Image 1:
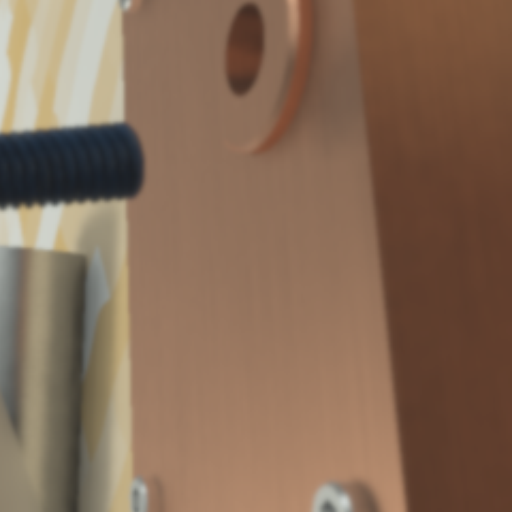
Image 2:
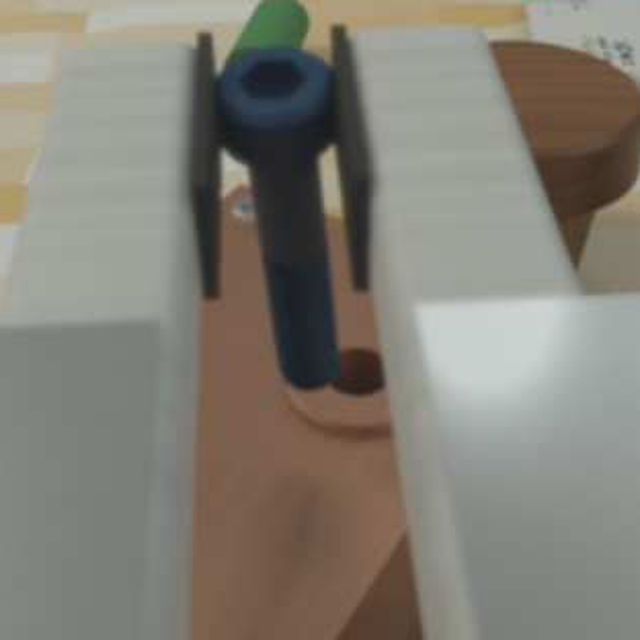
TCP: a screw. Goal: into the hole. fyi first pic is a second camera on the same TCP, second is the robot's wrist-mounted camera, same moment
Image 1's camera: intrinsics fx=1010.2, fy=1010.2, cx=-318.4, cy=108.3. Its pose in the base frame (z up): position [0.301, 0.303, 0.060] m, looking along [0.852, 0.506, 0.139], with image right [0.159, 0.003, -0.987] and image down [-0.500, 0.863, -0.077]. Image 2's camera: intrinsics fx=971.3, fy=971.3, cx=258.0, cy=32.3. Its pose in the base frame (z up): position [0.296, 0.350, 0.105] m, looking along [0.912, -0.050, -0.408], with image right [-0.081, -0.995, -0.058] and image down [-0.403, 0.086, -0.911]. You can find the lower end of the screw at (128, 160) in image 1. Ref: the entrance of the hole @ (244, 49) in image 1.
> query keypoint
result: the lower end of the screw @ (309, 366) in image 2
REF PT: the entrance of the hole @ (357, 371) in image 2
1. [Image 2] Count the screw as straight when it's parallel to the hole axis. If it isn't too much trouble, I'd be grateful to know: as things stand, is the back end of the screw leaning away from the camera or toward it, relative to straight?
Toward

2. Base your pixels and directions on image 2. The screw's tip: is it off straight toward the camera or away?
Away, by 12°.

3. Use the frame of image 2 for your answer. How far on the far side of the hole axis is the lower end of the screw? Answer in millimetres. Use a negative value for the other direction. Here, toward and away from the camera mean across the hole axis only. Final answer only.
-9

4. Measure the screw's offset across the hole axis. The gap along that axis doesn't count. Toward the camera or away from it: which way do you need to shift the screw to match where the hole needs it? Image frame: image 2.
Away

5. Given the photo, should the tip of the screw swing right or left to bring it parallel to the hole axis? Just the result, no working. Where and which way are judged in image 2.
left

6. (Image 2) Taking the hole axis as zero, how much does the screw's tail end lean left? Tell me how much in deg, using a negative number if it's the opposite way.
2

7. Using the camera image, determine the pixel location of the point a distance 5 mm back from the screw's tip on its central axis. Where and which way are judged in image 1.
(60, 166)

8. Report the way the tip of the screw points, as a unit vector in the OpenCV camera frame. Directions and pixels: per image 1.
[1.00, -0.09, 0.01]

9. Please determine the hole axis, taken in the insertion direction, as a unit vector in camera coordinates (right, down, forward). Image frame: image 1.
[0.99, 0.08, -0.14]

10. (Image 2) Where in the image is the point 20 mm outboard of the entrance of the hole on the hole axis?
(354, 215)

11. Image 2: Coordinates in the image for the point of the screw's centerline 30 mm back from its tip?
(279, 133)

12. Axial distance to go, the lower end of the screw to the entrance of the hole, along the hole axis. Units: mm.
9 mm

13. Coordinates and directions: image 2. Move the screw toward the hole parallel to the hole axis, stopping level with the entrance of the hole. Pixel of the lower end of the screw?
(312, 434)

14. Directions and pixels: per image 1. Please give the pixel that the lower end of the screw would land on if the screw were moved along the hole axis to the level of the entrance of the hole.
(255, 170)

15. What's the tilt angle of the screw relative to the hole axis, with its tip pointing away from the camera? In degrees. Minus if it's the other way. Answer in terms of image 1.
9

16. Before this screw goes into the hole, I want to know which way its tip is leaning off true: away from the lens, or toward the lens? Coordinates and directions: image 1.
Away from the lens
